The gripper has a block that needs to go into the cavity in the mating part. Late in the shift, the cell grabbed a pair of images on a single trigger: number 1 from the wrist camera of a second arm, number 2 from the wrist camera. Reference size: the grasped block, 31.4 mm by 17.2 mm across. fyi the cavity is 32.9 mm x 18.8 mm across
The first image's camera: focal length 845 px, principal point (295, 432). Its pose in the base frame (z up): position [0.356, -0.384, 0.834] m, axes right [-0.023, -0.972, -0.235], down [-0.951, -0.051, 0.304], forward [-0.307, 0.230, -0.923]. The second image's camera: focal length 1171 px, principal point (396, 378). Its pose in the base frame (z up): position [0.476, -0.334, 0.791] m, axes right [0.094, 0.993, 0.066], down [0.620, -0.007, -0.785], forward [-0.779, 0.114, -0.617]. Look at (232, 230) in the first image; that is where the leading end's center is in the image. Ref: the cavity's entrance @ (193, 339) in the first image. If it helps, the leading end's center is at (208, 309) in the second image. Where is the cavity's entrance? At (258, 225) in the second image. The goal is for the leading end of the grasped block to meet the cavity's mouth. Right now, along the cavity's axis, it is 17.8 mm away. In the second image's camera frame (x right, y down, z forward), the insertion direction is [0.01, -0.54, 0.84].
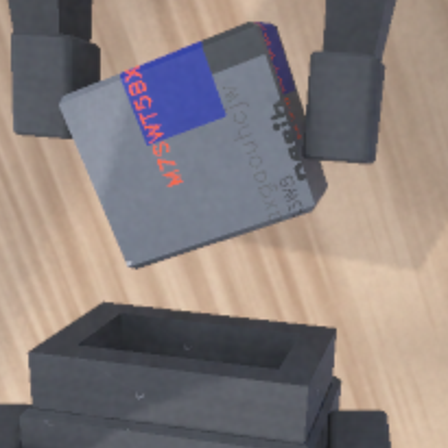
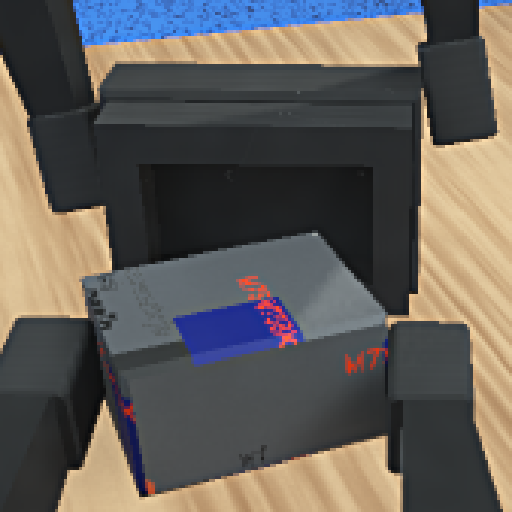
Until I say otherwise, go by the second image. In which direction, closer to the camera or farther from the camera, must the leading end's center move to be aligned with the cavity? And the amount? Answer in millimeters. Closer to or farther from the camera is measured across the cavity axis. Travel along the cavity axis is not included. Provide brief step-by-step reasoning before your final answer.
The second image: leading end at (208, 309), cavity at (258, 225)
The first image: leading end at (232, 230), cavity at (193, 339)
Let g be the gap along the axis, d the offset away from the second image's camera, and s the offset to the right in the second image
s ≈ -3.7 mm
In the second image it looks 12.6 mm out along the axis: 0.44 g + 0.9 d + 0.02 s = 12.6
In the first image it looks 17.6 mm out along the axis: 0.95 g + 0.27 d + 0.18 s = 17.6
Solving: g = 17.7 mm, d = 5.4 mm
So: 5.4 mm closer
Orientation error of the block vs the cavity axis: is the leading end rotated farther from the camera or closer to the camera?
Farther
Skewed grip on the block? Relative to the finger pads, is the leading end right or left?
Left
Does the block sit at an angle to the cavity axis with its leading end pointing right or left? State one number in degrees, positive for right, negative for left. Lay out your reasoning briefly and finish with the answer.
Leading end at (208, 309)
20 mm back along its center line: (249, 380)
If it were straight, that would be at (184, 391)
The difference has a component of 59.8 px right
At about 8.41 px/mm, that's 59.8 / 8.41 = 7.1 mm
Its tail end leans asin(7.1 / 20) = 21° that way, so its leading end points left
So: -21
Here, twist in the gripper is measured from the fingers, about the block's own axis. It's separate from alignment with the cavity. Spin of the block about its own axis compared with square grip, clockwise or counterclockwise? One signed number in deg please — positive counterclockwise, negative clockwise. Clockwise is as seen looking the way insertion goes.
+3
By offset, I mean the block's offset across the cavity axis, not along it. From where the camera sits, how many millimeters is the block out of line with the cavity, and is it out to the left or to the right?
3.7 mm, to the left
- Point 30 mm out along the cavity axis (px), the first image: (195, 151)
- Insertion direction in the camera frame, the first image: [-0.06, 0.91, 0.42]
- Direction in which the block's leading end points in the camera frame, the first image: [0.33, 0.87, 0.36]
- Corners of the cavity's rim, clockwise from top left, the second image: (138, 163), (372, 165), (372, 284), (151, 281)
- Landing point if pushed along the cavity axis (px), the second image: (225, 250)
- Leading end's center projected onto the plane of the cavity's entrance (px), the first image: (229, 335)
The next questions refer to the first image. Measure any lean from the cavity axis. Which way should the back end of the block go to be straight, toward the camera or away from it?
Toward the camera, by 4°.
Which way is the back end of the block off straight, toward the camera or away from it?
Away from the camera, by 4°.
